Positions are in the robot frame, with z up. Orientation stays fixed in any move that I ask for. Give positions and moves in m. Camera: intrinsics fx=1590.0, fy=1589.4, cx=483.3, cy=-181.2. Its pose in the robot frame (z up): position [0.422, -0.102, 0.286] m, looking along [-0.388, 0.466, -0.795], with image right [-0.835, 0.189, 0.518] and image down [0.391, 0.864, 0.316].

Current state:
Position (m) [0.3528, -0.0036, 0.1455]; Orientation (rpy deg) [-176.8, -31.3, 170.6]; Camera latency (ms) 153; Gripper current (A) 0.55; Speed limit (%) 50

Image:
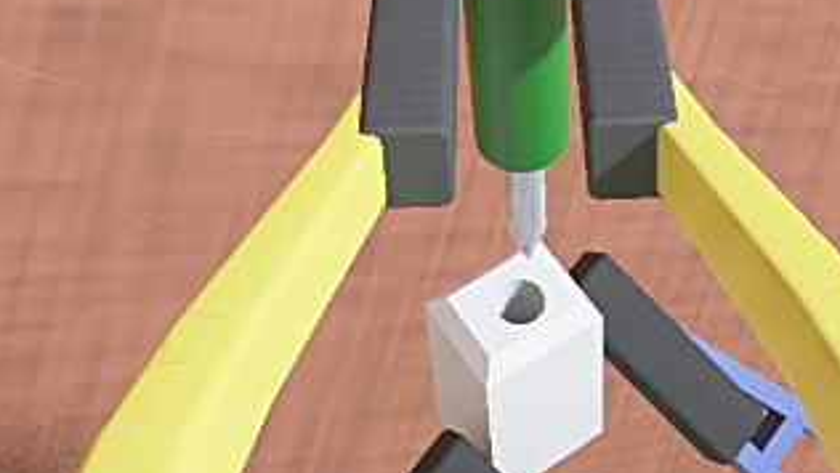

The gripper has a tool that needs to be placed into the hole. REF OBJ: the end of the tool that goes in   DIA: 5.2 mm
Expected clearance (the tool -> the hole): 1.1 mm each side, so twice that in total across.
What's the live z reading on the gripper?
0.1455
